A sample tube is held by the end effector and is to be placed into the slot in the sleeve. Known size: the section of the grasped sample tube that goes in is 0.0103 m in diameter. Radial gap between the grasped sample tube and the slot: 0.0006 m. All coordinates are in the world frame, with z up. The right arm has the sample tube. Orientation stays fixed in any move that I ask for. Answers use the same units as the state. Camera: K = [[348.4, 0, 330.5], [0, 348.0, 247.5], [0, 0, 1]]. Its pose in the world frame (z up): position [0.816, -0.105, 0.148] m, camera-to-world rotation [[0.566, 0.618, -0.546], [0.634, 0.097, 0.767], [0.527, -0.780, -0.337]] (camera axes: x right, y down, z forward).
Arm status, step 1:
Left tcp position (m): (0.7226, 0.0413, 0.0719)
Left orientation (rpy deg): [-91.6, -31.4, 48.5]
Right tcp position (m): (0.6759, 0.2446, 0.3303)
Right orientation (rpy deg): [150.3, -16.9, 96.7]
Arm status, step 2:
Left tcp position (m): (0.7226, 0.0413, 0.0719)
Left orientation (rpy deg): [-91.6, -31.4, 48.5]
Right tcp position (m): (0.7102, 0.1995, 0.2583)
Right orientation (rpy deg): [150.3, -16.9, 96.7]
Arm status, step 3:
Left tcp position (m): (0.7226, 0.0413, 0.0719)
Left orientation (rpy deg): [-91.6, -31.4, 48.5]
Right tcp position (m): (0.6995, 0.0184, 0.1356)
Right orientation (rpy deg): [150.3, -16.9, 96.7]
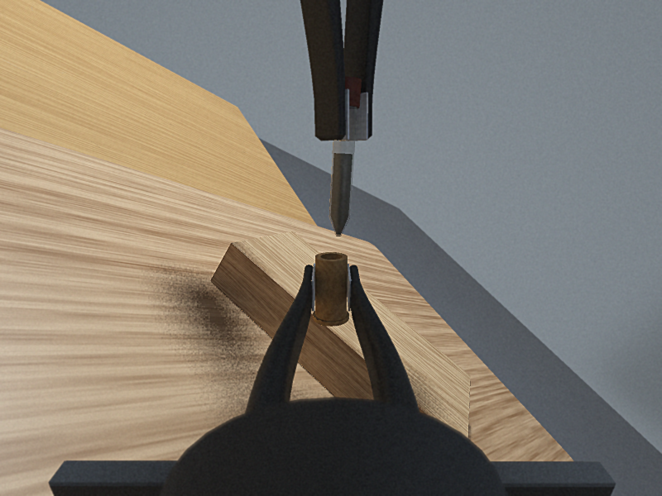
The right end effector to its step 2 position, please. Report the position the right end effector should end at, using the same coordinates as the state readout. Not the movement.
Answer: (0.7102, 0.1995, 0.2583)

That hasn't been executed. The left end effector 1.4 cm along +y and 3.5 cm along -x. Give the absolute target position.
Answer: (0.6876, 0.0553, 0.0719)
